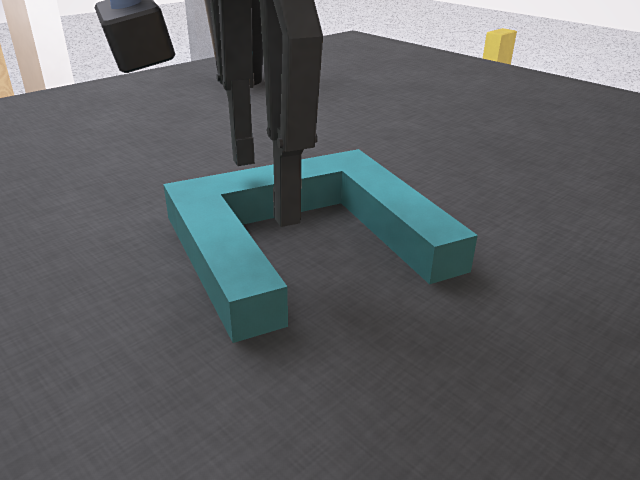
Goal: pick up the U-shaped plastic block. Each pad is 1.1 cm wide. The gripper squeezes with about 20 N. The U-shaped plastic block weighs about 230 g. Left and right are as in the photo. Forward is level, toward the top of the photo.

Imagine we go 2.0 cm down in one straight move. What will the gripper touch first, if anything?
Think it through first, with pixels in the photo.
Path of the gripper's tip: [263, 188] to [264, 218]
Height above the table: 3.8 cm to 1.7 cm
After 1.3 cm, a finger hits the U-shaped plastic block at [239, 184].
Answer: The U-shaped plastic block
